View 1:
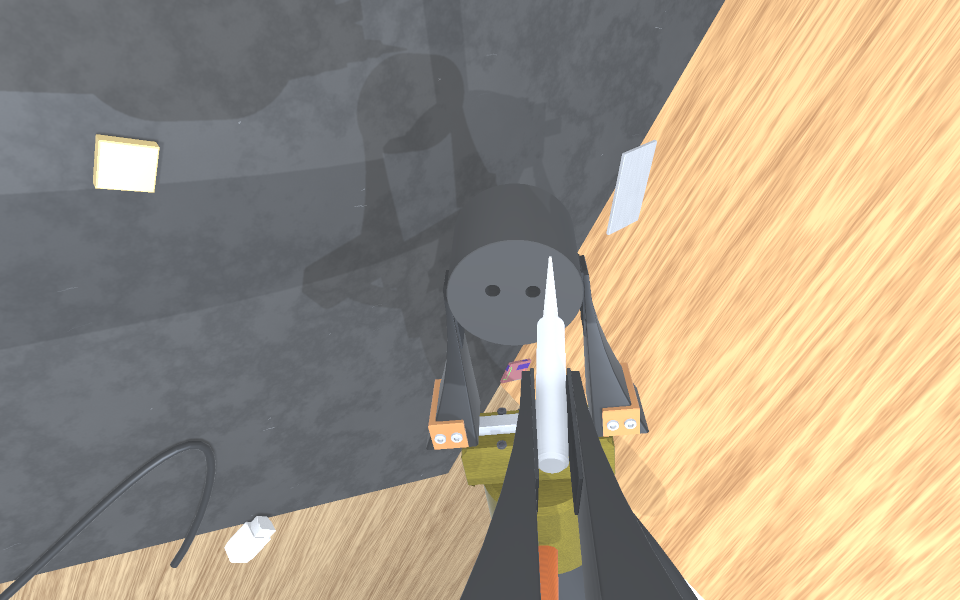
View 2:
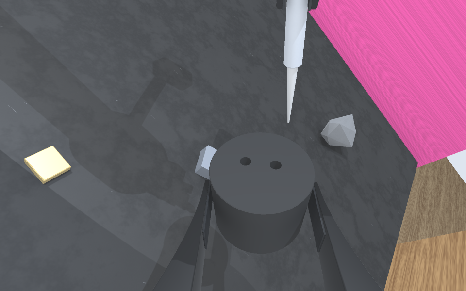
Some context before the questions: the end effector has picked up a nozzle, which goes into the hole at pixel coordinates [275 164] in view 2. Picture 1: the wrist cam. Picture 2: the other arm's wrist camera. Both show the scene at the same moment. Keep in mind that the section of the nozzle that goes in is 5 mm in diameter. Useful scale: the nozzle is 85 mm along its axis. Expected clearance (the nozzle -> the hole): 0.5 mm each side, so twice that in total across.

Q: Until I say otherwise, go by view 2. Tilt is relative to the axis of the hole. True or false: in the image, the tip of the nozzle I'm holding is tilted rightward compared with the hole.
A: True

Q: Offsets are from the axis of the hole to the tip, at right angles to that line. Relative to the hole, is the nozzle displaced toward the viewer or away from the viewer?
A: Away from the viewer

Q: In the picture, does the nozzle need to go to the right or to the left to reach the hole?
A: It needs to go to the left.

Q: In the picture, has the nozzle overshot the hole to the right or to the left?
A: It has overshot to the right.

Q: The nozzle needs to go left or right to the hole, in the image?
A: Left
